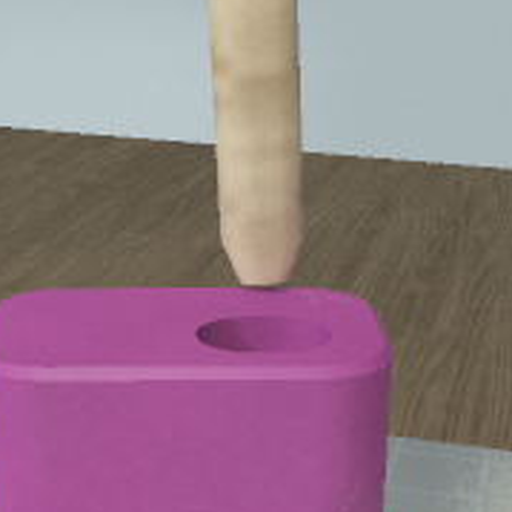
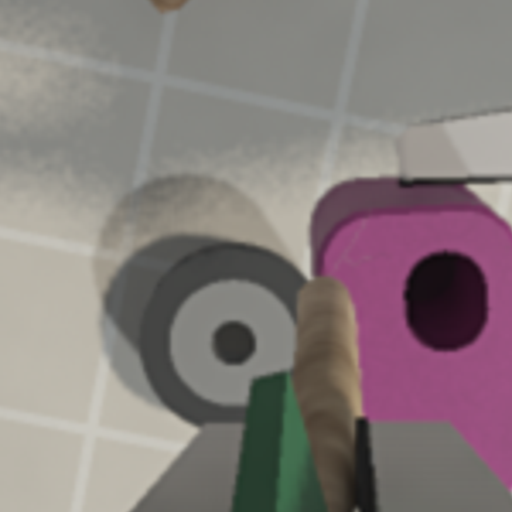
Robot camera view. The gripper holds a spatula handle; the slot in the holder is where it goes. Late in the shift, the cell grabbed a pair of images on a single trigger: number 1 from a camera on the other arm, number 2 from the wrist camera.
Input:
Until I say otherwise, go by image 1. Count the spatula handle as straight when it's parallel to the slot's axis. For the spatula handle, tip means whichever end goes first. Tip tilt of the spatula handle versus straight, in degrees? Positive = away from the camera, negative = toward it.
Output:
-1.7°

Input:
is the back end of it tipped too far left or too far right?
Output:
left

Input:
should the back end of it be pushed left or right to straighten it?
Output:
right

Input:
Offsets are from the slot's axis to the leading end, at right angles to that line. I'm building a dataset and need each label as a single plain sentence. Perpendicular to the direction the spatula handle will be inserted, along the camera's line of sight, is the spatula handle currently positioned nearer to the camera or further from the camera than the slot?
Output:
It is positioned further from the camera.

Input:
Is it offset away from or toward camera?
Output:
Away
